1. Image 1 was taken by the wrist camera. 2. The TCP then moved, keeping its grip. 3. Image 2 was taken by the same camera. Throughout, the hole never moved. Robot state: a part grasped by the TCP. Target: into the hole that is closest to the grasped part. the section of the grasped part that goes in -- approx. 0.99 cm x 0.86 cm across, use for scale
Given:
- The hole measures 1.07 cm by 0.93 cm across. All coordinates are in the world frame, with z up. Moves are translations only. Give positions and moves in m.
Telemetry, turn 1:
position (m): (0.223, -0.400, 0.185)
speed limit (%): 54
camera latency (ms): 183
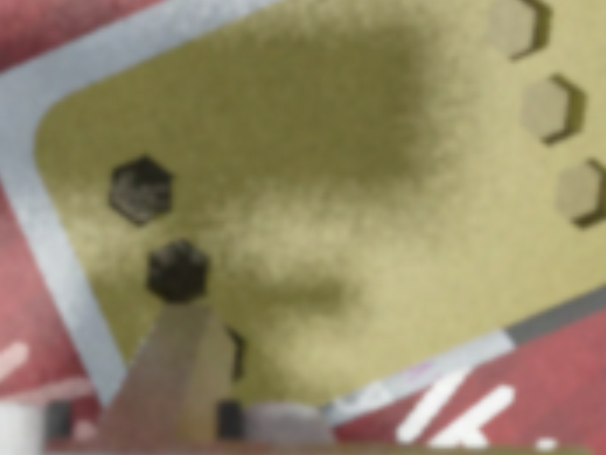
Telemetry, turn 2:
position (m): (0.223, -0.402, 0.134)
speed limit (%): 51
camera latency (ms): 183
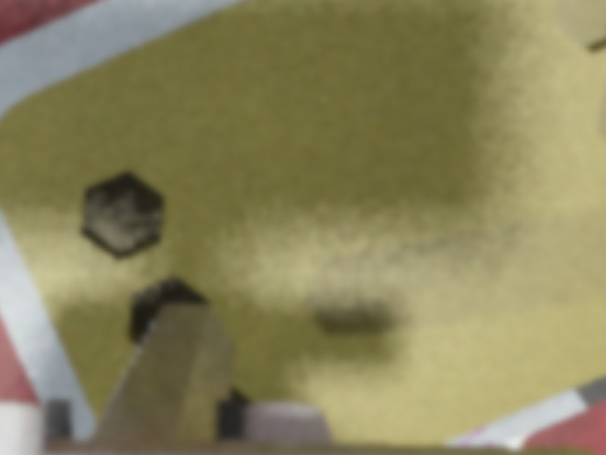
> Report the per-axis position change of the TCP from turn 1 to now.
(0.000, -0.002, -0.051)
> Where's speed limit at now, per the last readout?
51%
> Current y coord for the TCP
-0.402 m
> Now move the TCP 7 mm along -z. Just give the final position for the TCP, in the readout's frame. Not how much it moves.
(0.223, -0.402, 0.127)
